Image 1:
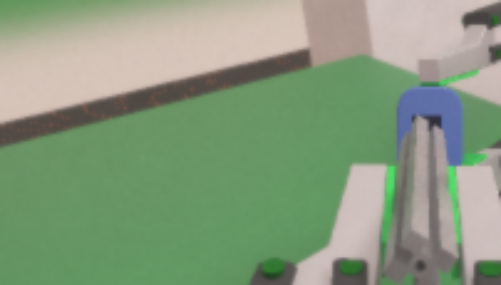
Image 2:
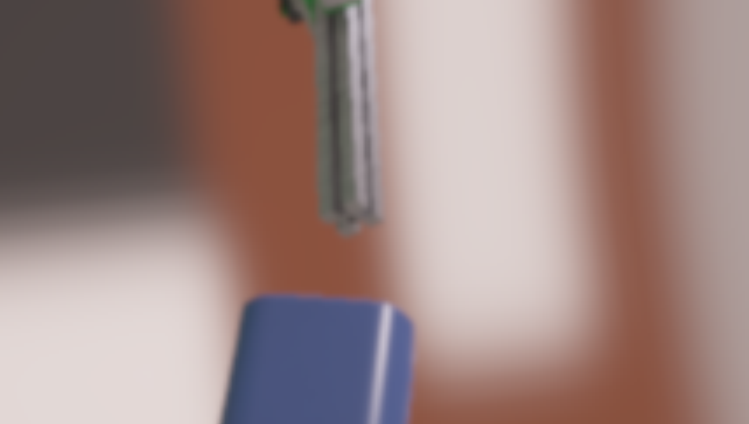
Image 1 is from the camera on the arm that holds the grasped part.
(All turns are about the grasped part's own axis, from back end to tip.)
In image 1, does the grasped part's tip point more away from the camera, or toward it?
Away

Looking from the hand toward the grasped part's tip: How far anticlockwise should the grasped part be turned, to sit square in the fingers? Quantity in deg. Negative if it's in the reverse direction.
32

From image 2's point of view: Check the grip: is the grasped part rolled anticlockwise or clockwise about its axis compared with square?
Anticlockwise
